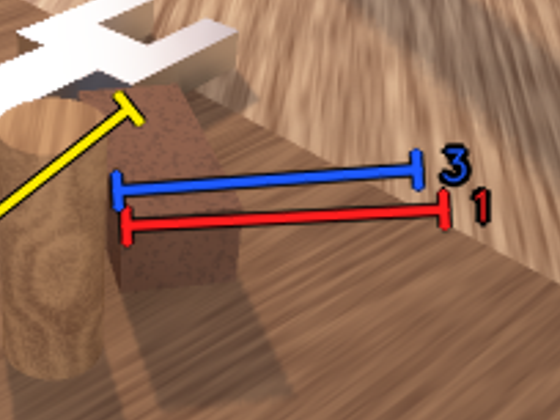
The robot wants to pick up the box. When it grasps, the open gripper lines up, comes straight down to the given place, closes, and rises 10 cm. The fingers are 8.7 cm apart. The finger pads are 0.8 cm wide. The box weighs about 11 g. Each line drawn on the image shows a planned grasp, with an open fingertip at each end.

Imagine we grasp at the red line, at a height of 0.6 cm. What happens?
A finger hits the box on the way in.
